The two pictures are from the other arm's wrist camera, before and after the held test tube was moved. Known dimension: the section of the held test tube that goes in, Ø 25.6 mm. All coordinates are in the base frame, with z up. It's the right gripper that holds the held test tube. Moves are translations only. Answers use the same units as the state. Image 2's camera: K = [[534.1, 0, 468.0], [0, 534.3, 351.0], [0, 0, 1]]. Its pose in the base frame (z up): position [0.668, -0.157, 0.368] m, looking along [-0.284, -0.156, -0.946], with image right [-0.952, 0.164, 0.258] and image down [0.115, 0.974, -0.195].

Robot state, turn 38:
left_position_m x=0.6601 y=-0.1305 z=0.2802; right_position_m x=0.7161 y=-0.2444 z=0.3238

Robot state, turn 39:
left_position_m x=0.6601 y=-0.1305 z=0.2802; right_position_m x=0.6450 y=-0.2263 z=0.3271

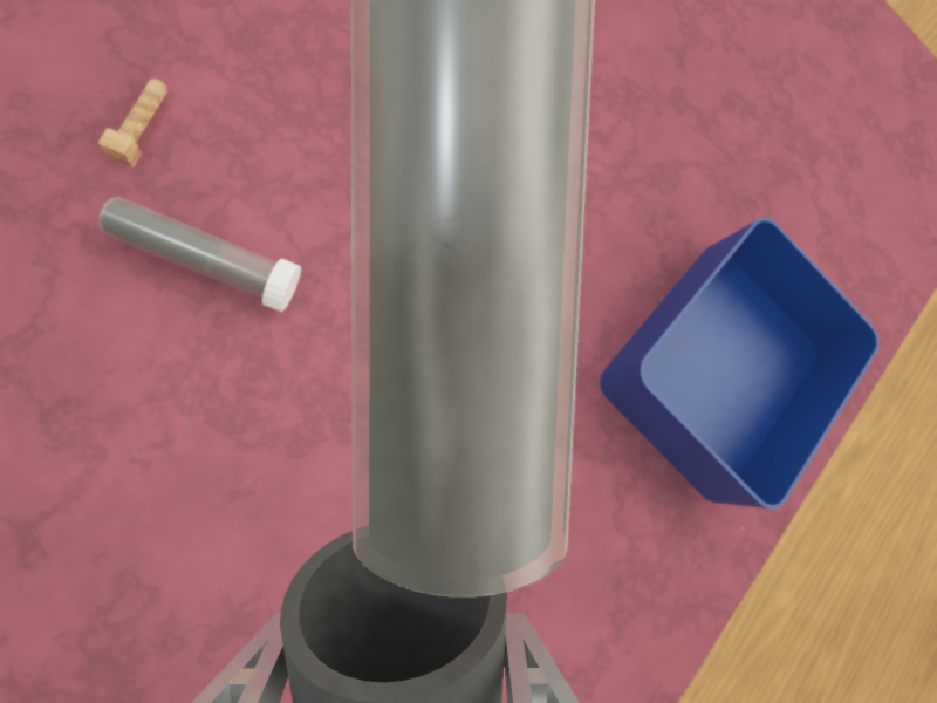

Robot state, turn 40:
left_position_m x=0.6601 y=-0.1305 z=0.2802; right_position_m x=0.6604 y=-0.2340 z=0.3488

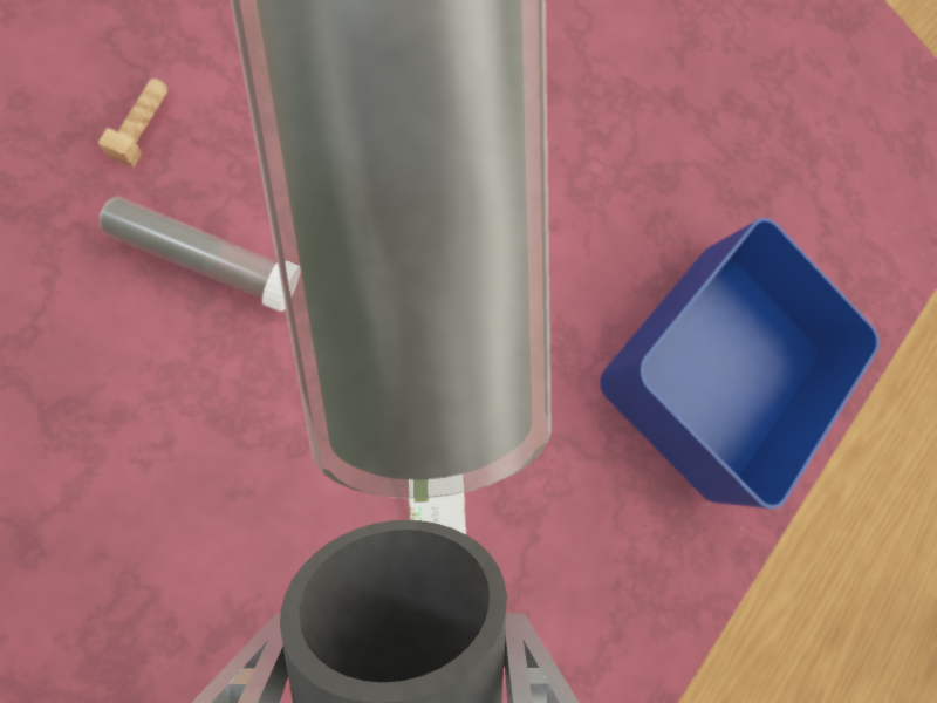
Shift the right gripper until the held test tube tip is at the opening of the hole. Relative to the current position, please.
x=0.0041 y=0.0204 z=-0.0221

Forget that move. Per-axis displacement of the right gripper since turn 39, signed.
x=0.0154 y=-0.0077 z=0.0217
